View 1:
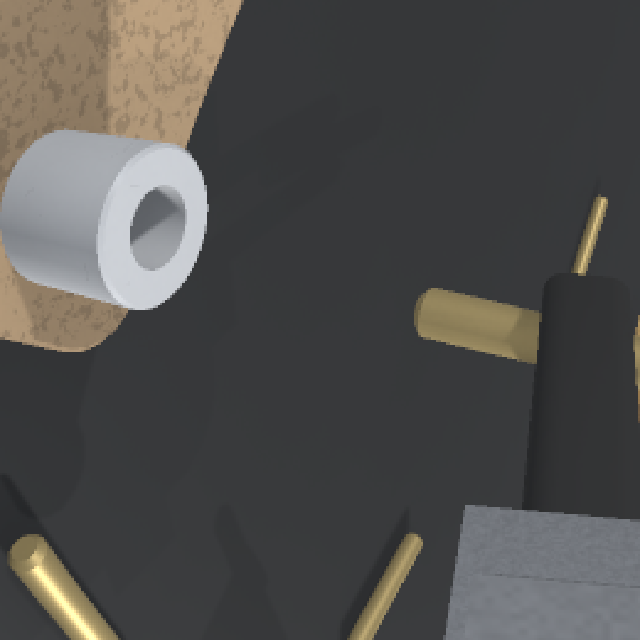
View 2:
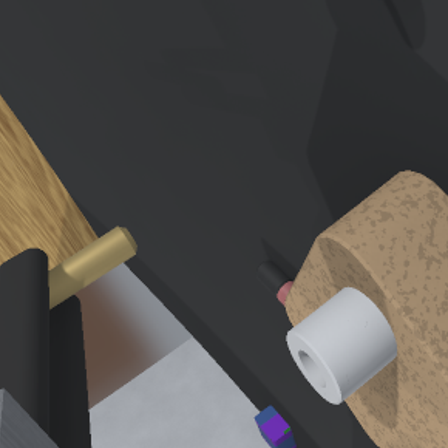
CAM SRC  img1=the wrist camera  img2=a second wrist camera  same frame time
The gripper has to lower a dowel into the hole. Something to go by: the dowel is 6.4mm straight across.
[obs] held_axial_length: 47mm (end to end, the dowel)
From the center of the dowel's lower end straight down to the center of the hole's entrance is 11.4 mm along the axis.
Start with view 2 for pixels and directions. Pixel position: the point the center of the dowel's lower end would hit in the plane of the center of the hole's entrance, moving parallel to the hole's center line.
[177, 204]
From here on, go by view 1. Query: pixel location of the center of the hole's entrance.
[158, 227]
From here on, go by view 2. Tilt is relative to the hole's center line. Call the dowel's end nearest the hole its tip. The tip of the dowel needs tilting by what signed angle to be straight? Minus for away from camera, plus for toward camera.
-2°
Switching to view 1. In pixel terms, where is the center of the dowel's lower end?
[419, 310]
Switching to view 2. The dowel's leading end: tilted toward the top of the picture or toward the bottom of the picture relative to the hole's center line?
down
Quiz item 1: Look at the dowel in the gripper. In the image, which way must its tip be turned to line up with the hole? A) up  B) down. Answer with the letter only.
A
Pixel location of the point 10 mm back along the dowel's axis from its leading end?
[88, 265]
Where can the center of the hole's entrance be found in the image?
[312, 369]
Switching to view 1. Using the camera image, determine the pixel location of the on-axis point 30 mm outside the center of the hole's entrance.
[457, 295]
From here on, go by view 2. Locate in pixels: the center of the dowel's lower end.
[131, 237]
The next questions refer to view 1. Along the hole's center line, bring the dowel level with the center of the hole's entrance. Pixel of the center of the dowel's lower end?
[341, 291]
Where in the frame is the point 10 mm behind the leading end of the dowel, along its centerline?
[494, 327]
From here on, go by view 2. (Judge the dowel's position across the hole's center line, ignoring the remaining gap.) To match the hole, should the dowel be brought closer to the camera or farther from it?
Closer
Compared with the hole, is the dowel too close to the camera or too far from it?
Too far
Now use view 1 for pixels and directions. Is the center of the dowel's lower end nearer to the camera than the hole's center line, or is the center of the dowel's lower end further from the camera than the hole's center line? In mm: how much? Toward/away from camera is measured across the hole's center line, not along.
40.2 mm further
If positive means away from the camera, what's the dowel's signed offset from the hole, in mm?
+40.2 mm
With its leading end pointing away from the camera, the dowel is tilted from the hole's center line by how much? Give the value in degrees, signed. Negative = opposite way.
-4
